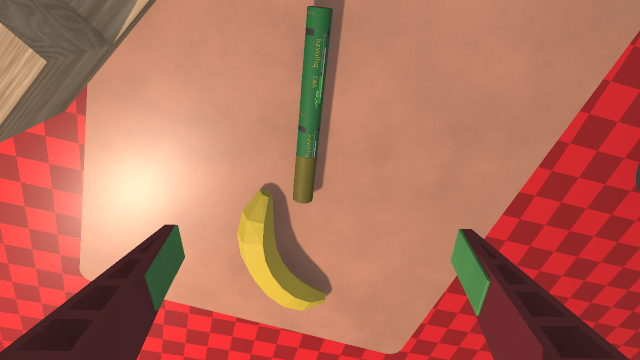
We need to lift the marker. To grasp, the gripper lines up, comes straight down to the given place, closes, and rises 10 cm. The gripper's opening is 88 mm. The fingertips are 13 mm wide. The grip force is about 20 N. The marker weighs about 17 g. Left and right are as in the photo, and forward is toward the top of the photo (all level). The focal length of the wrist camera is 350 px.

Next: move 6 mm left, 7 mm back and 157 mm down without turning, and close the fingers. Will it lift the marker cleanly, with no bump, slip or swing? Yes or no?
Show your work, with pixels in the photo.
Open fingertips: [250, 110] and [372, 112]
Their height above the table: 4 mm
Way in: clear.
The fingers overlap it by 12 mm from their tips.
Width at the pads: 16 mm
Once gripped, the pads press on it head-on.
Weight: about 17 g
Center of mass: [310, 116], 2 mm horizontally from the middle of where it's gripped
The pads can hold that.
Answer: Yes
